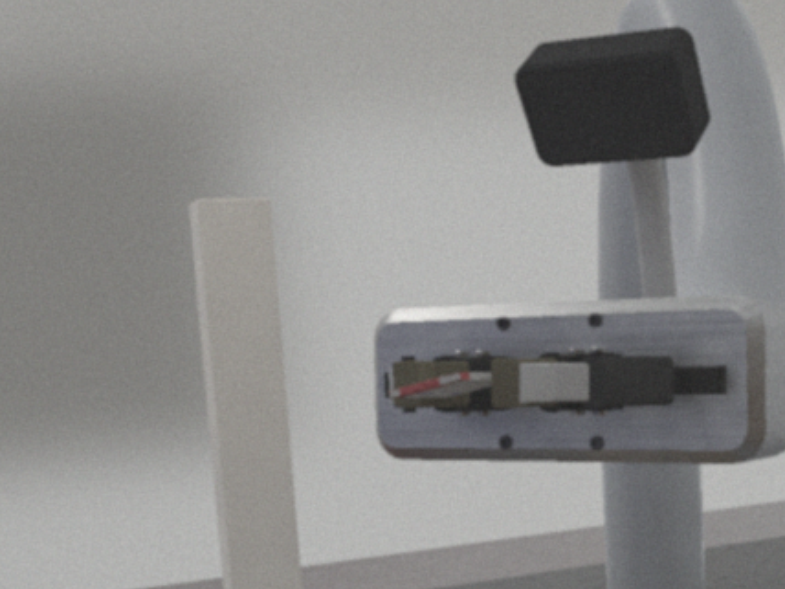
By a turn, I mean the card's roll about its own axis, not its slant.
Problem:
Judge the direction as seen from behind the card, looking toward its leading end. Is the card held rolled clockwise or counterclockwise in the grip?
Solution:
Clockwise
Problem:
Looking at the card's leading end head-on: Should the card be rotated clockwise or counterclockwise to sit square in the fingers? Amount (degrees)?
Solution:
Clockwise, 12.1°
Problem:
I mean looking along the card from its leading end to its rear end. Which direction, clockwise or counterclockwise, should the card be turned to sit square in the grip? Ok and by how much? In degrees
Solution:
Clockwise, 12.1°
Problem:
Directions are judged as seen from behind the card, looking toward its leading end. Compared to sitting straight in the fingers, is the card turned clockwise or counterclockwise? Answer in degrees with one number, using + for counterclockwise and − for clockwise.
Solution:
-12.1
